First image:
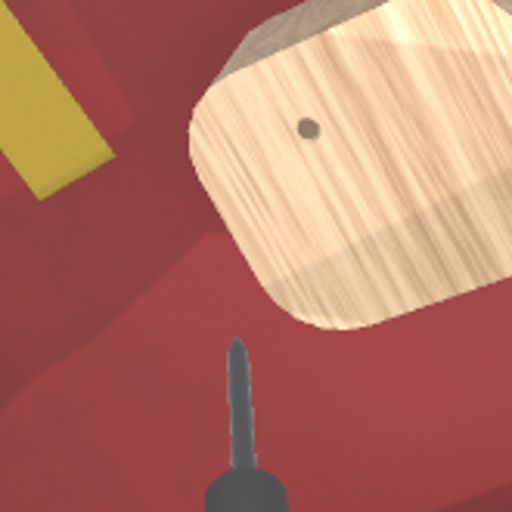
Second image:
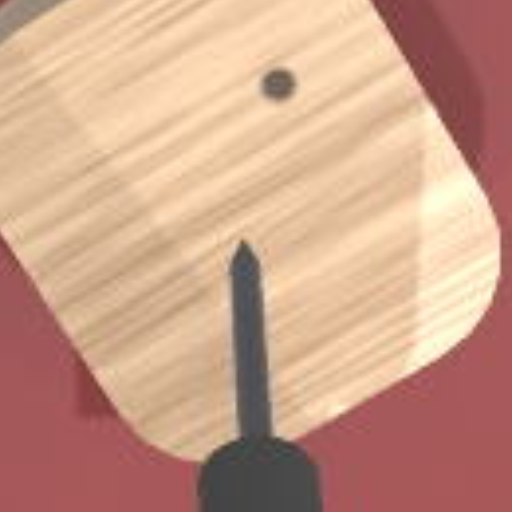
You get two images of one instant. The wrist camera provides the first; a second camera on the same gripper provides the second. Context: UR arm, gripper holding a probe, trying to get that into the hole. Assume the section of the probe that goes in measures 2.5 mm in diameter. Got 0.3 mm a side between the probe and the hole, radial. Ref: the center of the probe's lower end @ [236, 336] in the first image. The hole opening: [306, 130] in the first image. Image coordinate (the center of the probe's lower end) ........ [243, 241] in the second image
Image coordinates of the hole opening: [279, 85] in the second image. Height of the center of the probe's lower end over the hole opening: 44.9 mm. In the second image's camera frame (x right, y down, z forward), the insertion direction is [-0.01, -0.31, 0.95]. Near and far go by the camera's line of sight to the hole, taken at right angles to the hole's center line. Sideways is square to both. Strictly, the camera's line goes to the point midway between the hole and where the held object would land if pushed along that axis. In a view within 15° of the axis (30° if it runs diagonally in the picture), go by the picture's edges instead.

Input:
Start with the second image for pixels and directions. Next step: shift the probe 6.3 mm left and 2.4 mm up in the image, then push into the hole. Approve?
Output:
No. That move goes the wrong way. Tilt the probe's tail end 17.0° up in the image, pivoting on its tip. Move the probe 6.3 mm right and 2.4 mm up in the image. Then push it straight in.
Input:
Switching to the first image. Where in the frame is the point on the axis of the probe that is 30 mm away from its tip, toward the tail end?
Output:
[245, 496]
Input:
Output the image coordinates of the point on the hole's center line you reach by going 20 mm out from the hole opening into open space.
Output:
[270, 194]
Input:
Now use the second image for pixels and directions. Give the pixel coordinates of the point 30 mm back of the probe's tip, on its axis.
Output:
[258, 478]
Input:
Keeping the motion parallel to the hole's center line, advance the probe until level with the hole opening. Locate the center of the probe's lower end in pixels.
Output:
[213, 109]
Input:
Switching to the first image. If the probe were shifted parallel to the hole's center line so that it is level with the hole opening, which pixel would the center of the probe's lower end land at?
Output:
[320, 174]
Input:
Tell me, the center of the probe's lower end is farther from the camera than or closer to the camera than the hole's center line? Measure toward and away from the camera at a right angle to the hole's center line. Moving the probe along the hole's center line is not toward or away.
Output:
farther
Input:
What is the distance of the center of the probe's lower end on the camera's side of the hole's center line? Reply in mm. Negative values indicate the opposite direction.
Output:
-5.0
